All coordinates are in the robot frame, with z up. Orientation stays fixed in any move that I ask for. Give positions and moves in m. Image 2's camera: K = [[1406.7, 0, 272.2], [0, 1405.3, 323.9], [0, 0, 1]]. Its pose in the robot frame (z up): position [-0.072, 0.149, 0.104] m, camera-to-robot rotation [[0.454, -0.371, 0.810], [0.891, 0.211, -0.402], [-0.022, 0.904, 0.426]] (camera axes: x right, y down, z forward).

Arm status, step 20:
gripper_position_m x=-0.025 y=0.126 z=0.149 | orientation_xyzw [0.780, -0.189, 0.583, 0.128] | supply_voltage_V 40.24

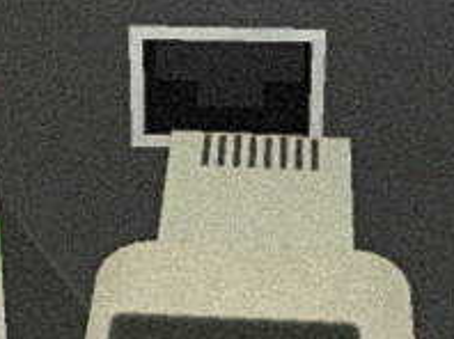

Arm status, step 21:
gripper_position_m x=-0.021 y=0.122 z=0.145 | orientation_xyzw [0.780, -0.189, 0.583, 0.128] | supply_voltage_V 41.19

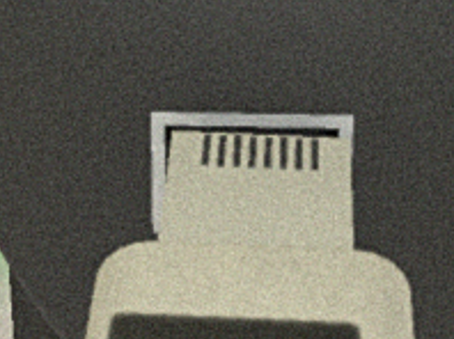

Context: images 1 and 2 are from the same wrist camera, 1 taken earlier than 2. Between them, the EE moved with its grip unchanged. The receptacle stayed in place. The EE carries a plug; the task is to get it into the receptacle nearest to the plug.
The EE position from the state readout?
x=-0.021 y=0.122 z=0.145
